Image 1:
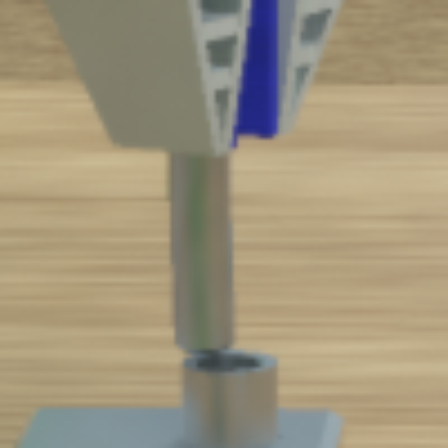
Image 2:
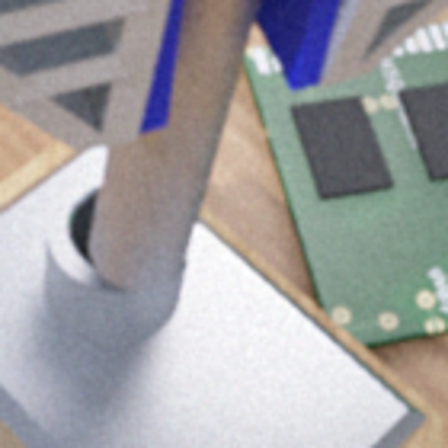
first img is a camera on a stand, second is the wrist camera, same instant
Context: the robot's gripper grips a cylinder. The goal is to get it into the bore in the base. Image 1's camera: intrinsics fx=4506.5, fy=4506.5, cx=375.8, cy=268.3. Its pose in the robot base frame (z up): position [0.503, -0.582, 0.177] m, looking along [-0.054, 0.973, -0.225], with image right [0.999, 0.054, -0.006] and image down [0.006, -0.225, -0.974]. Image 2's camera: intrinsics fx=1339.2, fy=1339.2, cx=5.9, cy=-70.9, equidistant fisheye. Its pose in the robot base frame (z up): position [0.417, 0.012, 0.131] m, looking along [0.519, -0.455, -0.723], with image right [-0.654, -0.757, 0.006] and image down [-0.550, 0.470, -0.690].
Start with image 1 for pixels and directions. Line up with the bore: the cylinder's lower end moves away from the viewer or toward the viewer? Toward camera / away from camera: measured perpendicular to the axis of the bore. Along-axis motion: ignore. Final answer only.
Toward
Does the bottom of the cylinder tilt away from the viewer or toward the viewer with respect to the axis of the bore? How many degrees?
1.6° away
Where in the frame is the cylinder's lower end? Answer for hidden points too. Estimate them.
[205, 348]
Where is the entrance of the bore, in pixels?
[229, 362]
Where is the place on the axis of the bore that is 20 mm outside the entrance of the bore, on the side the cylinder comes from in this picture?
[227, 206]
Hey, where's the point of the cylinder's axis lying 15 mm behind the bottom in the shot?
[201, 233]
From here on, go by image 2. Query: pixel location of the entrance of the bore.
[121, 227]
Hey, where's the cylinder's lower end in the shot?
[137, 253]
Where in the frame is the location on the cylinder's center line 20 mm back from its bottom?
[172, 104]
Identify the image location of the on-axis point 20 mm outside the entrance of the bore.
[142, 79]
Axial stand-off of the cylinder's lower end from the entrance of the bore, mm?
1.4 mm
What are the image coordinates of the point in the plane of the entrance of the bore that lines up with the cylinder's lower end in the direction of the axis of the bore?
[136, 262]
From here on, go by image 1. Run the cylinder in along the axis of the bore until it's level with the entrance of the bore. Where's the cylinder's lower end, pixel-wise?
[205, 359]
